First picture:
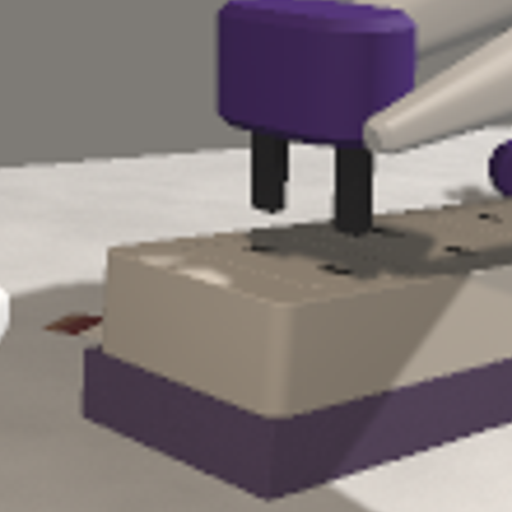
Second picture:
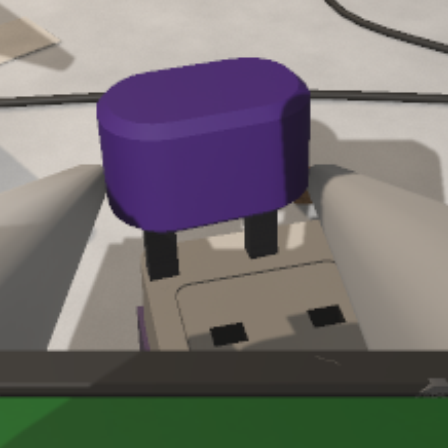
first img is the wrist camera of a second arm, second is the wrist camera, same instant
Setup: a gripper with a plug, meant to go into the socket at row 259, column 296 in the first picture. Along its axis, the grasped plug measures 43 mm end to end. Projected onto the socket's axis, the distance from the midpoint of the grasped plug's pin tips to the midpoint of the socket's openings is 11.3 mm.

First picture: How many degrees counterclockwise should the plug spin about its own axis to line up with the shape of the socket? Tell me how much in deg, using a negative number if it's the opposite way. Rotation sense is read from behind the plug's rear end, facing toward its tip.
-2.3
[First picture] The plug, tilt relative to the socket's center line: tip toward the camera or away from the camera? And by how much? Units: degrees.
away, 5.1°
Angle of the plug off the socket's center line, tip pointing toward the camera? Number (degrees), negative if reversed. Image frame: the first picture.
-5.1
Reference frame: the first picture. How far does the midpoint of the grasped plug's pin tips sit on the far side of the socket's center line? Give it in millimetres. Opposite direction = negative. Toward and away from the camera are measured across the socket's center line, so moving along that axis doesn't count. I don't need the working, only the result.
-15.7
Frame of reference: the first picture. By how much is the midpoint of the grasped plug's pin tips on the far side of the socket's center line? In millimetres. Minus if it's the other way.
-15.7
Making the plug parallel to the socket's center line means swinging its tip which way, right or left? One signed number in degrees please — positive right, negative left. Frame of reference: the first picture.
-2.6
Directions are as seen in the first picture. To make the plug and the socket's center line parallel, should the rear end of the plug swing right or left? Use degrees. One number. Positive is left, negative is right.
-2.6
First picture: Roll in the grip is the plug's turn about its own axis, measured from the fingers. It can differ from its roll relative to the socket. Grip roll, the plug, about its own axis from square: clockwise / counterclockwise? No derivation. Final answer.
counterclockwise
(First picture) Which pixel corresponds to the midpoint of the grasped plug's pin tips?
(309, 221)
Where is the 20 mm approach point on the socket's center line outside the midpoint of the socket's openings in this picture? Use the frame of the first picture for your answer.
(303, 165)
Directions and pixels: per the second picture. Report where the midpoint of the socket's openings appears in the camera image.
(278, 325)
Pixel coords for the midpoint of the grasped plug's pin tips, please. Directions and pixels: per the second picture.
(212, 263)
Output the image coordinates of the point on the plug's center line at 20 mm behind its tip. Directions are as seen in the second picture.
(208, 186)
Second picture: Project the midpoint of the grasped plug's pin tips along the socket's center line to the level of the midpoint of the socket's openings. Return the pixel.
(212, 299)
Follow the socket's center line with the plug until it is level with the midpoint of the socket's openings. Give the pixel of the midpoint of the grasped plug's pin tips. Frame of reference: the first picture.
(304, 277)
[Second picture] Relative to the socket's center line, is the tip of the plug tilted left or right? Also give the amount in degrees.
right, 3.1°
